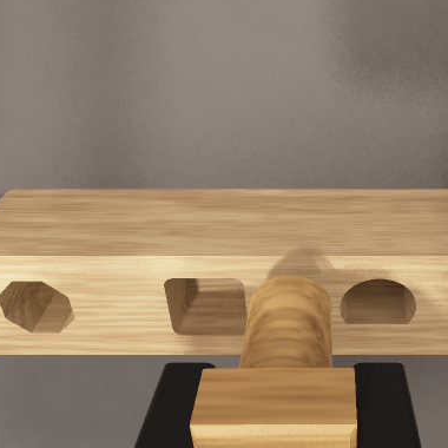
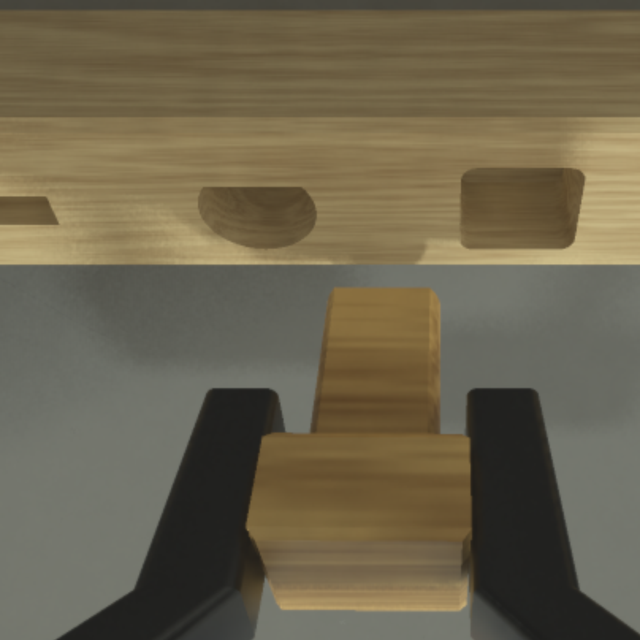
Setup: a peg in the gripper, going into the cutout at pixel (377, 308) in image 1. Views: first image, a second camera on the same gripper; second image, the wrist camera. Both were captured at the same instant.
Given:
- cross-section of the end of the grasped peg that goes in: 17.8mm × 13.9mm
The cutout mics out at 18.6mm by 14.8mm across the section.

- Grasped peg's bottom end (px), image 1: (291, 306)
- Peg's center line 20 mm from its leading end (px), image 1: (284, 383)
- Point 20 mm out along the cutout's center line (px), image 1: (384, 376)
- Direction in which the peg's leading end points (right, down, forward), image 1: [-0.01, -0.50, 0.87]
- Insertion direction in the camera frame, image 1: [0.00, -0.51, 0.86]
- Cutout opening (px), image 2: (257, 210)
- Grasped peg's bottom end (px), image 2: (384, 307)
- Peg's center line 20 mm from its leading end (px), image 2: (375, 429)
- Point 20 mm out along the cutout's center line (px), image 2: (232, 317)
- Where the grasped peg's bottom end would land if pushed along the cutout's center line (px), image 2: (387, 254)
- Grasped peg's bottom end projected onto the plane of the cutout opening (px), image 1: (293, 274)

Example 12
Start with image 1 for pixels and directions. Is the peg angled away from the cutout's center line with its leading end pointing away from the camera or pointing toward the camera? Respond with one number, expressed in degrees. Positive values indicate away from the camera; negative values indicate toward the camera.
1

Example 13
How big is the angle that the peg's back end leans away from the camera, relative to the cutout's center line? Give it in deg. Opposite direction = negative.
-1

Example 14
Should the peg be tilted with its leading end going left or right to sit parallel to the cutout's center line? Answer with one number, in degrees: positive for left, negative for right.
0

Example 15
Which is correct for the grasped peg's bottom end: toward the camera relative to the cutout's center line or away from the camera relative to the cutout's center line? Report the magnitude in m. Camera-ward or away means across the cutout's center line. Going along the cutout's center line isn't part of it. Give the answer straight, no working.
0.011 m toward

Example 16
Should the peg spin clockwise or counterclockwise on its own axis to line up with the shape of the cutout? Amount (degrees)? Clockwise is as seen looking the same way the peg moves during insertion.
0°

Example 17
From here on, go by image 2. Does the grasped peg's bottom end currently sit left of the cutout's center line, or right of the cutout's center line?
Right

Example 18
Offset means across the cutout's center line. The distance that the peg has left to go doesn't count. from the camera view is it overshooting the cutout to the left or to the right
to the right

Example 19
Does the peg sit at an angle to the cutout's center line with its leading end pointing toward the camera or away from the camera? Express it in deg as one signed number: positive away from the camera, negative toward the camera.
-1
